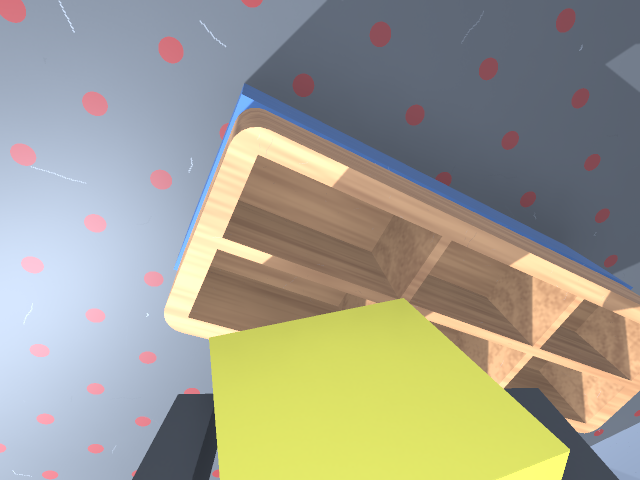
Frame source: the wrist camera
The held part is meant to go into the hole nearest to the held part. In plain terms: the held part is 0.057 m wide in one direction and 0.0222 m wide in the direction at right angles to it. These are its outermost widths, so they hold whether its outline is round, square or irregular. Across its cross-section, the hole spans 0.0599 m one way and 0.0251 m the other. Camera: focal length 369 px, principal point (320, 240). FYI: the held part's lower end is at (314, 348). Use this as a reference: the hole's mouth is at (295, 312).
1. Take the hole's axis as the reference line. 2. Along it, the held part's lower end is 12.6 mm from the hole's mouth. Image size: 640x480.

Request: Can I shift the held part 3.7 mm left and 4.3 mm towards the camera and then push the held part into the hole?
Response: Not yet. Tilt the held part's back end 10 deg left and 6 deg away from the camera, pivoting on its leading end. Roll it 27 deg clockwise, as seen from its back end. Then make that move, and guide it straight in.
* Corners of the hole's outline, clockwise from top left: (217, 249), (393, 308), (356, 362), (187, 317)
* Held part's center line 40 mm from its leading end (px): (376, 469)
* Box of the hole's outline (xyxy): [187, 249, 393, 362]
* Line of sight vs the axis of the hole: 39 deg
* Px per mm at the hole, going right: 3.2
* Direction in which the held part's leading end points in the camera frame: [-0.31, -0.33, 0.89]
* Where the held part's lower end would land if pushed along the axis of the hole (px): (309, 320)
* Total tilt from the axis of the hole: 11 deg
